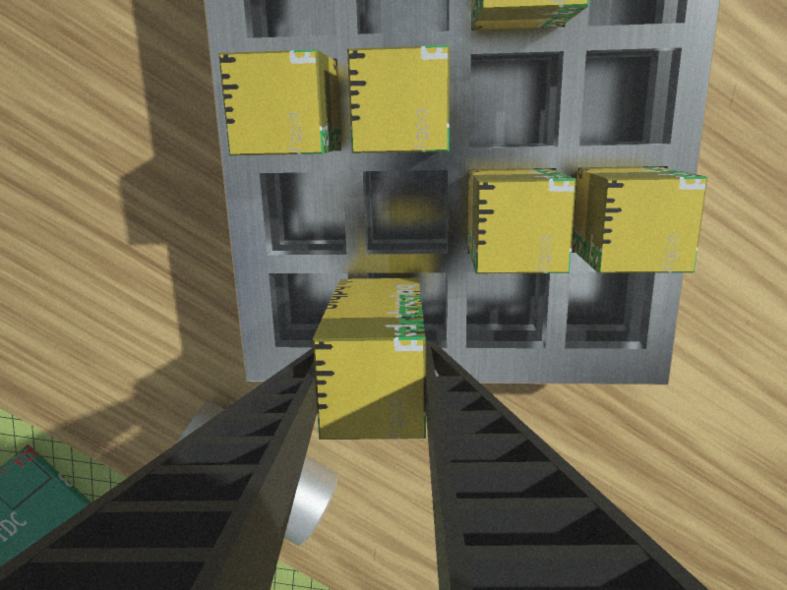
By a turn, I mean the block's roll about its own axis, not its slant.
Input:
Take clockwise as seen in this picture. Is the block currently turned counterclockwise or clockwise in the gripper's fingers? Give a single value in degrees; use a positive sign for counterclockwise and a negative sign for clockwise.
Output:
0
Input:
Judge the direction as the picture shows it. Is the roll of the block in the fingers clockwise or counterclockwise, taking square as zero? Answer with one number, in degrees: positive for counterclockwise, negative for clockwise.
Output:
0
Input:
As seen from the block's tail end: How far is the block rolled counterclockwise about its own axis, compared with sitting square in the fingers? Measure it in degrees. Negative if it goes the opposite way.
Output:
0
